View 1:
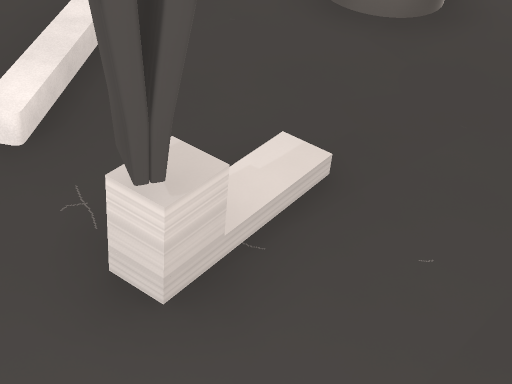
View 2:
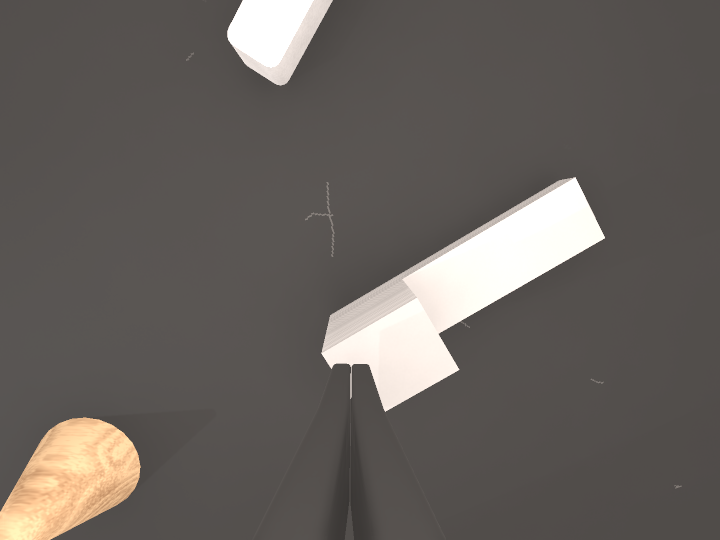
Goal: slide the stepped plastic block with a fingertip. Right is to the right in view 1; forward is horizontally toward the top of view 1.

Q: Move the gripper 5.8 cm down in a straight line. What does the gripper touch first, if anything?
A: The stepped plastic block
